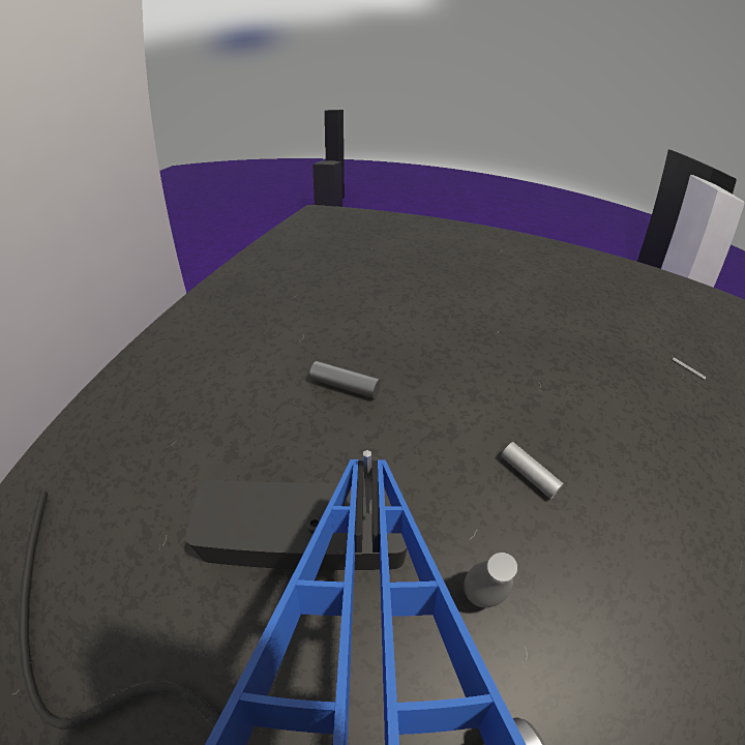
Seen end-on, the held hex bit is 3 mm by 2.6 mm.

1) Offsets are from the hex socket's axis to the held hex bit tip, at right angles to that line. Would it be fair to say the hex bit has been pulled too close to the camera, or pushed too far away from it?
pushed

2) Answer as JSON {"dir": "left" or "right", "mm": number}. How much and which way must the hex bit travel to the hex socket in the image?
{"dir": "left", "mm": 22}

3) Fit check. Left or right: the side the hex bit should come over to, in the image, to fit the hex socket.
Left

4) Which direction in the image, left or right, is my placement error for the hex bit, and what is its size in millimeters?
Right, 22 mm

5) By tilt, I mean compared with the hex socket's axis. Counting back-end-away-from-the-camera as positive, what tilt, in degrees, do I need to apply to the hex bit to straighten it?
-4 degrees

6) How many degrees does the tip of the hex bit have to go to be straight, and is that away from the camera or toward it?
4°, away from the camera
